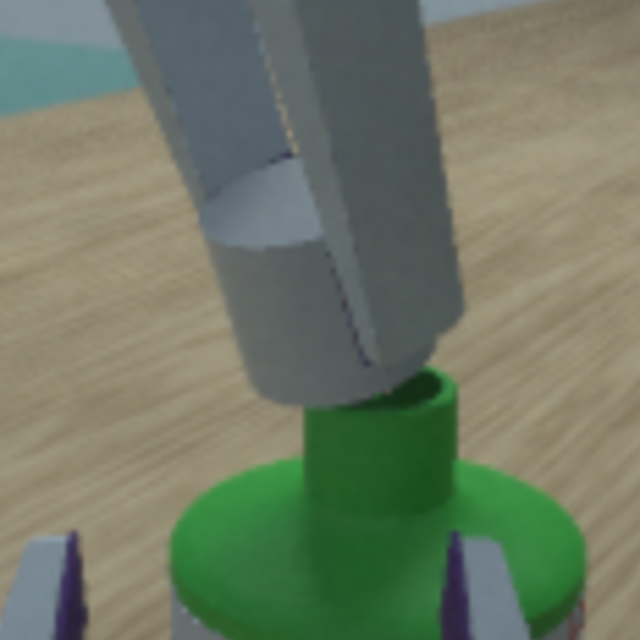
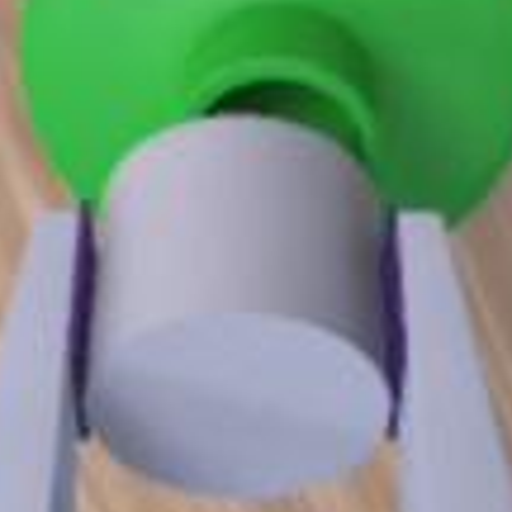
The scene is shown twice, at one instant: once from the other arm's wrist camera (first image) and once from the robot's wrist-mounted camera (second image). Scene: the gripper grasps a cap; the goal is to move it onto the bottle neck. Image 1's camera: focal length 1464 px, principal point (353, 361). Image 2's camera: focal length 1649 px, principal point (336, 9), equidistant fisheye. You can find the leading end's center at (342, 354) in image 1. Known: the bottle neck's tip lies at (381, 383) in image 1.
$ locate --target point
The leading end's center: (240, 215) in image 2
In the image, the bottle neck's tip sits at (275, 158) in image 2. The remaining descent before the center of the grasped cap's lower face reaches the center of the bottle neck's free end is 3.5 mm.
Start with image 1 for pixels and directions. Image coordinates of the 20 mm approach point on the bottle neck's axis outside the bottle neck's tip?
(384, 214)

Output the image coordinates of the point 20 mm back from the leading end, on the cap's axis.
(301, 198)

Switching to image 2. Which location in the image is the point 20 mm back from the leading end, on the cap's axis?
(236, 410)

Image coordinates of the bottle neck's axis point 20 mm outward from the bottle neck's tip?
(272, 284)

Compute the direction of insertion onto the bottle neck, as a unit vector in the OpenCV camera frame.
[-0.02, -0.37, 0.93]

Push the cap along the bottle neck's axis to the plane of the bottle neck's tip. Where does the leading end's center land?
(241, 194)

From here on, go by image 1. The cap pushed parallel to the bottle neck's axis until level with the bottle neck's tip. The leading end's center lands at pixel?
(342, 382)

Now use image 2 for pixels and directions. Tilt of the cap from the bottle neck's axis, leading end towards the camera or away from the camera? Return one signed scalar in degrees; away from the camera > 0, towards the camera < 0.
-17

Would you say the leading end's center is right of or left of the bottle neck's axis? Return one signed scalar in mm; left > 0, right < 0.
3

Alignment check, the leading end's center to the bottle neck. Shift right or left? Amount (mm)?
right, 3 mm

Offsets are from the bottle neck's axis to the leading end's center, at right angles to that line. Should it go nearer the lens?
Yes

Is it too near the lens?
No
